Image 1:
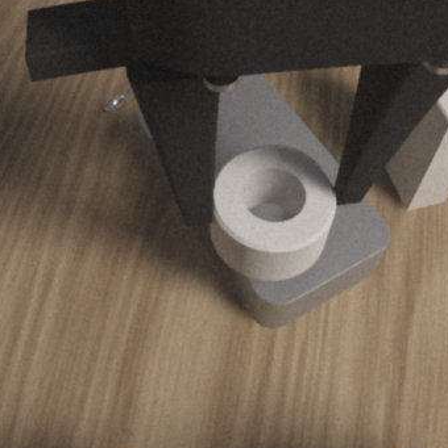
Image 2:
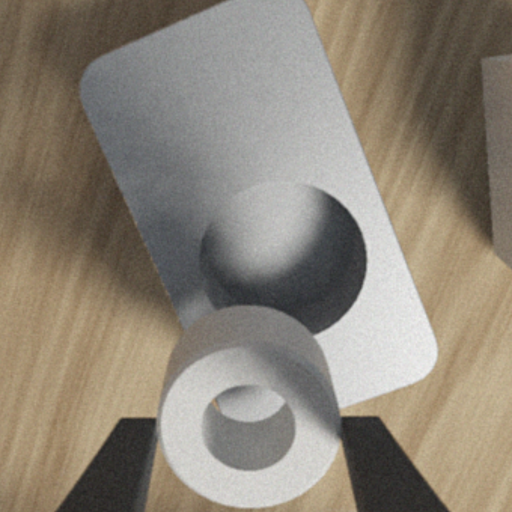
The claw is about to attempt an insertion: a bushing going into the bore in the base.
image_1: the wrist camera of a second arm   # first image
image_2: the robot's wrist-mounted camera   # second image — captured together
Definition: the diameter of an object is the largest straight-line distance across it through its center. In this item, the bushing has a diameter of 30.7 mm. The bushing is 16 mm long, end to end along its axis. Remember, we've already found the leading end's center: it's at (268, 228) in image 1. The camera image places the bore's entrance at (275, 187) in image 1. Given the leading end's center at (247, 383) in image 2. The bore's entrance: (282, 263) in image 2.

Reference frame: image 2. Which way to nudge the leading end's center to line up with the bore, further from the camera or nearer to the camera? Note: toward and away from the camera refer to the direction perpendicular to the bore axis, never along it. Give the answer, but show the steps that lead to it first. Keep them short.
Image 2: leading end at (247, 383), bore at (282, 263)
Image 1: leading end at (268, 228), bore at (275, 187)
Let g be the gap along the axis, d the offset away from image 2's camera, and s the offset to the right in image 2
s ≈ -8.5 mm
In image 2 it looks 20.8 mm out along the axis: 0.31 g + 0.95 d + 0.09 s = 20.8
In image 1 it looks -11.0 mm out along the axis: 0.57 g - 0.75 d + 0.33 s = -11.0
Solving: g = 10.8 mm, d = 19.2 mm
=> nearer

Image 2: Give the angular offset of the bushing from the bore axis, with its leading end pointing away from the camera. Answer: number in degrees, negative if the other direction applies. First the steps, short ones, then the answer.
Leading end at (247, 383)
10 mm back along its center line: (247, 409)
If it were straight, that would be at (247, 409)
The difference has a component of 0.0 px further from the camera
At about 5.3 px/mm, that's 0.0 / 5.3 = 0.0 mm
Its rear end leans asin(0.0 / 10) = 0° that way
=> 0
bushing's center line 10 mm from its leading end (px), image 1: (271, 208)
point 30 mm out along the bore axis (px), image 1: (286, 122)
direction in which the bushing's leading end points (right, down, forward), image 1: [-0.03, 0.44, 0.90]
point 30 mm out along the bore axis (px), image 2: (293, 322)
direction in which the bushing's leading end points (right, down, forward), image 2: [0.06, -0.21, 0.98]
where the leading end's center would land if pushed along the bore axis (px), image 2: (247, 357)
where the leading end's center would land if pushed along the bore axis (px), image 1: (265, 248)

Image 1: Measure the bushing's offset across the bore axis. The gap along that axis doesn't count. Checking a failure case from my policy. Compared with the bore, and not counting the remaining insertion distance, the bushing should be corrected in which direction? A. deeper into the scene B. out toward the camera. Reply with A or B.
A
